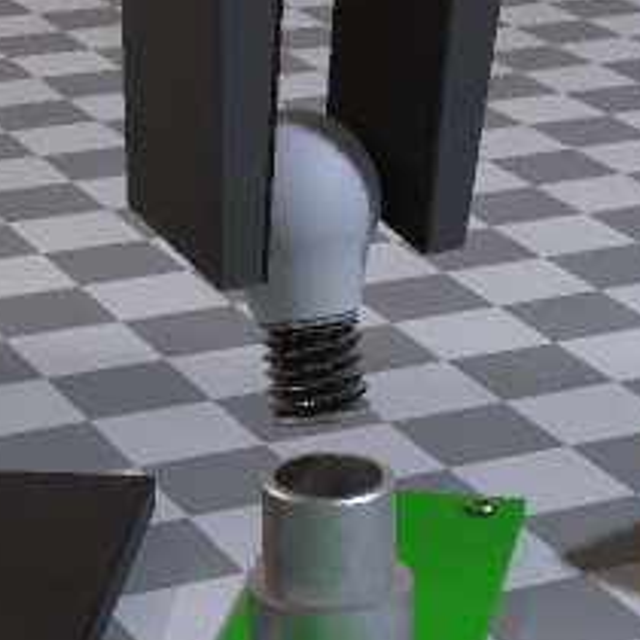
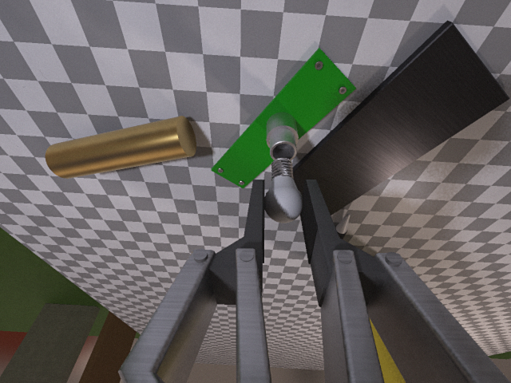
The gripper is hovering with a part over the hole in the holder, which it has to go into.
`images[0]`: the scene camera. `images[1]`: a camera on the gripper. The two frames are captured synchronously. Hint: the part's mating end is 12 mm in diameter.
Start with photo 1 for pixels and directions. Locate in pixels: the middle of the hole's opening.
(328, 475)
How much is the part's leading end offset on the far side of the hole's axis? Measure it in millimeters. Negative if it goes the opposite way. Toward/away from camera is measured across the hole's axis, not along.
+3.2
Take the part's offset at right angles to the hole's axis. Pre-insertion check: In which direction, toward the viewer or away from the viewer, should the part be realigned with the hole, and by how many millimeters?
Toward the viewer, 3.2 mm
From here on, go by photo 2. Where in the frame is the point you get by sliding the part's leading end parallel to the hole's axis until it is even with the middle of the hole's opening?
(281, 157)
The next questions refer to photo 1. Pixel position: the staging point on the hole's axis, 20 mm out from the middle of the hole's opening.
(326, 308)
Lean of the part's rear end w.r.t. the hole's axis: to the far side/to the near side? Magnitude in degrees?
13.0 deg to the far side
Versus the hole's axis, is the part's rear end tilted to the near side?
No
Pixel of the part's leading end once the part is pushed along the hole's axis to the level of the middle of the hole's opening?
(322, 464)
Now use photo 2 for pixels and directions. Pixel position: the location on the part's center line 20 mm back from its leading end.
(283, 194)
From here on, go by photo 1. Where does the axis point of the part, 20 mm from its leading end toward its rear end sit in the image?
(297, 243)
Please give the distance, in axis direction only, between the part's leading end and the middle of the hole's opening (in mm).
5.8
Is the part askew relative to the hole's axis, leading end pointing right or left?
Right
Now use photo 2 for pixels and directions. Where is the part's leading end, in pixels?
(281, 163)
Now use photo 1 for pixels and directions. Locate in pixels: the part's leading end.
(321, 417)
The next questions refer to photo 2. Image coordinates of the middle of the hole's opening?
(283, 152)
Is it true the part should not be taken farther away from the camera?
Yes
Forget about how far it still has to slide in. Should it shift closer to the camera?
Yes
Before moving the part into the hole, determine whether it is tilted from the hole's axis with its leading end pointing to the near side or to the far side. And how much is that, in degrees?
14.7 deg to the near side
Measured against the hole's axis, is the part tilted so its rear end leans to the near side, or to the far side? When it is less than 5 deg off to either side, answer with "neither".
Far side
